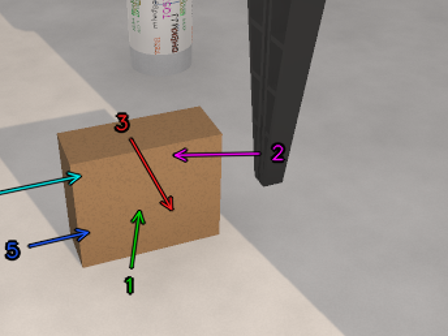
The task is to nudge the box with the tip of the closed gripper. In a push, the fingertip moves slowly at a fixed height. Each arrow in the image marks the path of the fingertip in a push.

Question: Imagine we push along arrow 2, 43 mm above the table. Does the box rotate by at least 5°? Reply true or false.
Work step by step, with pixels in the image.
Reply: The push goes from [259, 153] to [175, 155].
In the image, it goes mostly left.
The center of mass is at [142, 186]. Projected to the push's height, it's at [140, 155].
The push's line passes through the center of mass.
Pushing left, through the center of mass, slides it with almost no turn.
Answer: false
